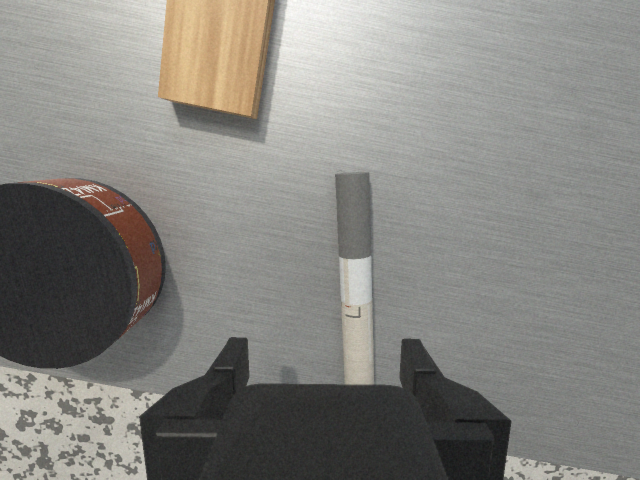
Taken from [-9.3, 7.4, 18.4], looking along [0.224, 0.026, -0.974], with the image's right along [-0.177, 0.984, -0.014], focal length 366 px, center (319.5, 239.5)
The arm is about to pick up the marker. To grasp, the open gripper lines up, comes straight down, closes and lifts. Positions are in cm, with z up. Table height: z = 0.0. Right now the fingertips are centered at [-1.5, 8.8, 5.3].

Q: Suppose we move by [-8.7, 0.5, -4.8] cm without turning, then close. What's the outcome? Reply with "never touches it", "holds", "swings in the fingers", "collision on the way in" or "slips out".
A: never touches it

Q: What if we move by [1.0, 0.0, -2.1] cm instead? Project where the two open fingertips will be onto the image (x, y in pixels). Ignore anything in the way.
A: [255, 351] and [386, 352]

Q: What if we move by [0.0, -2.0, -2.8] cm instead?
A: [218, 318] and [346, 319]
